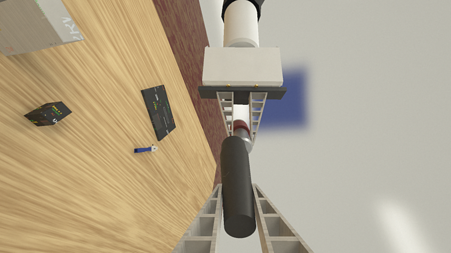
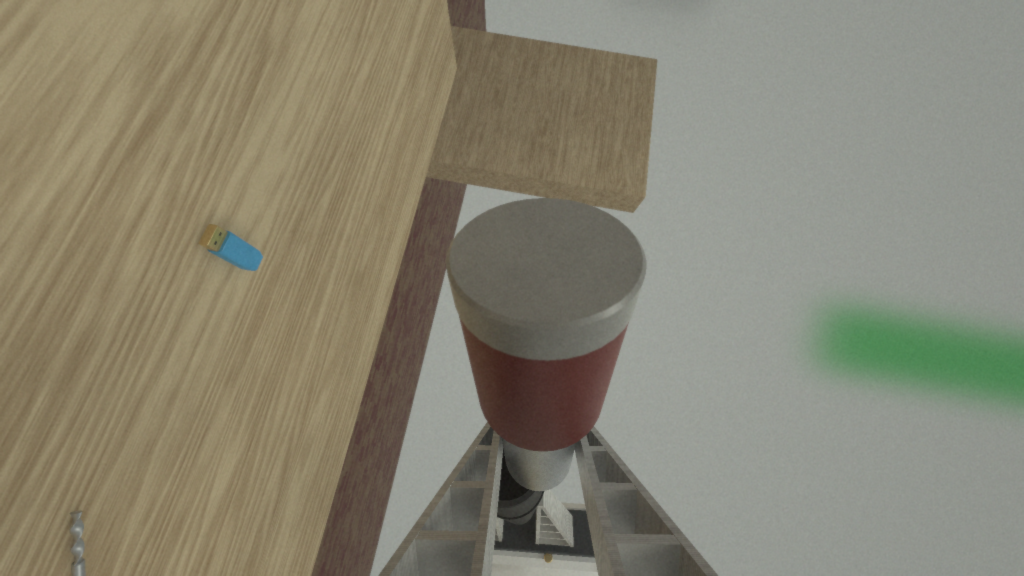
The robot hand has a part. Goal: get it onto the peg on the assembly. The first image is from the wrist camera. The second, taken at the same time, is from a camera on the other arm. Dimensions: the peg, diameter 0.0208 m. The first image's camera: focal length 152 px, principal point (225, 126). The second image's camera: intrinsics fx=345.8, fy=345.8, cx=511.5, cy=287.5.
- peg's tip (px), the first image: (243, 147)
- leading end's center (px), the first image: (233, 146)
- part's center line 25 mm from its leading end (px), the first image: (234, 158)
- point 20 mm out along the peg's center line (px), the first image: (244, 155)
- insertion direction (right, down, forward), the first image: [0.03, -0.24, 0.97]
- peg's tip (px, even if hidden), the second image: (538, 456)
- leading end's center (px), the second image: (505, 462)
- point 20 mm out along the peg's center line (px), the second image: (537, 475)
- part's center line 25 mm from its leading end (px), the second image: (510, 479)
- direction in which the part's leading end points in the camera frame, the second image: [-0.06, -0.64, -0.77]
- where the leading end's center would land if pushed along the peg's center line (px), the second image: (505, 460)
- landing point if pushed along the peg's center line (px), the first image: (233, 146)
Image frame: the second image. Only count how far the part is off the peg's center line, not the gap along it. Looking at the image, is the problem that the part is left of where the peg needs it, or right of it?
It's left of it.
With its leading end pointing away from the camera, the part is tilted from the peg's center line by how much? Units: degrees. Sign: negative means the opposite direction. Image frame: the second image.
-4.5
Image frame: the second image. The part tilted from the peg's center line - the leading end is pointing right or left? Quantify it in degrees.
1.3 degrees left
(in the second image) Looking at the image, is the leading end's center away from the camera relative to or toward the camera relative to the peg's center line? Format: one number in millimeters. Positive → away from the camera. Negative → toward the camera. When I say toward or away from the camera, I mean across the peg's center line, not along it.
-1
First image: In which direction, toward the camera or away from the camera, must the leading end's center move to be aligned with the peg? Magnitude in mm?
3 mm away
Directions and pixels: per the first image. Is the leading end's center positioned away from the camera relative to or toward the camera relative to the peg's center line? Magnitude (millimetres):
3 mm toward
